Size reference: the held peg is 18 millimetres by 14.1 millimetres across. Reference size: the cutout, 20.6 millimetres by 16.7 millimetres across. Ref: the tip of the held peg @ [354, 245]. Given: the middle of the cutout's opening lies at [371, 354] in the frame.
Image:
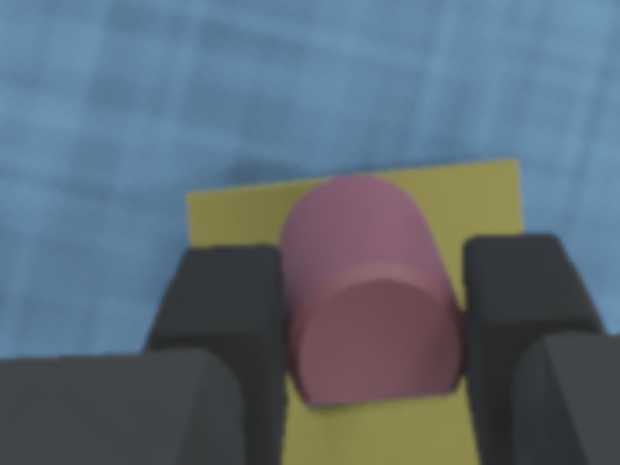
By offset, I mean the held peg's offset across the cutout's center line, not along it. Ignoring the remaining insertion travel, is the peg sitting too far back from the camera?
No.

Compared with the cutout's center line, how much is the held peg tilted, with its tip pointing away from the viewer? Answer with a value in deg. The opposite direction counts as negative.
-4

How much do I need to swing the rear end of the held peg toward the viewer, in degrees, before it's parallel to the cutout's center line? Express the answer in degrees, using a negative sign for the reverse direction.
+4
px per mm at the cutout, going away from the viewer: 8.0
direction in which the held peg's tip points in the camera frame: [-0.10, -0.14, 0.99]
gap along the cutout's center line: 4.3 mm
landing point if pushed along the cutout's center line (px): [351, 235]
